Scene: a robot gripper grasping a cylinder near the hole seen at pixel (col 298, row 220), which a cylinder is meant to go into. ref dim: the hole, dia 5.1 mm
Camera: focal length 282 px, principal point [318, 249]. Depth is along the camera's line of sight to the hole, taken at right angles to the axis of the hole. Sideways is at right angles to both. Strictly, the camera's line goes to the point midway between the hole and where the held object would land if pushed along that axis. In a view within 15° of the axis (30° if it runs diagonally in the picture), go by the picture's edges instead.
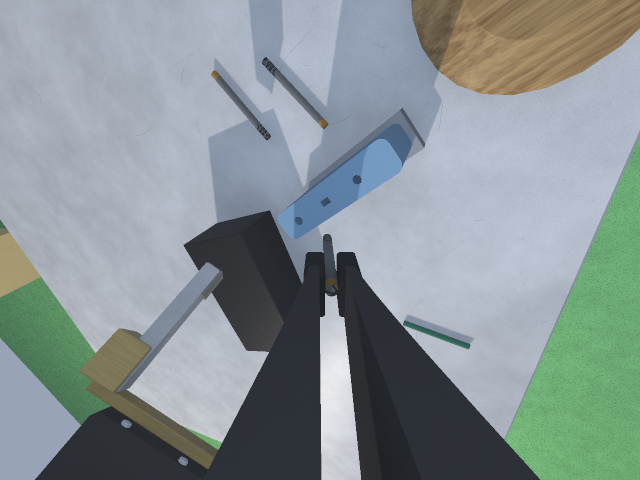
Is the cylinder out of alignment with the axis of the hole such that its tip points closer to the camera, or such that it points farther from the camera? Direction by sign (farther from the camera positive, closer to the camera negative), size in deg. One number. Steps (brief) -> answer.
Tip at [327, 238]
50 mm back along its center line: [331, 282]
If it were straight, that would be at [284, 297]
The difference has a component of 33.1 px closer to the camera
At about 1.9 px/mm, that's 33.1 / 1.9 = 17.4 mm
Its rear end leans asin(17.4 / 50) = 20° that way, so its tip points farther from the camera
=> 20
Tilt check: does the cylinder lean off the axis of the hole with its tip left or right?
left
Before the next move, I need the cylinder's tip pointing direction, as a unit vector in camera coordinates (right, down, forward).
[0.00, -0.37, 0.93]
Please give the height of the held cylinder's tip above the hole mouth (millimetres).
8.2
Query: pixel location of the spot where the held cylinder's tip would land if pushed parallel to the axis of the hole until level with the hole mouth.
[332, 231]
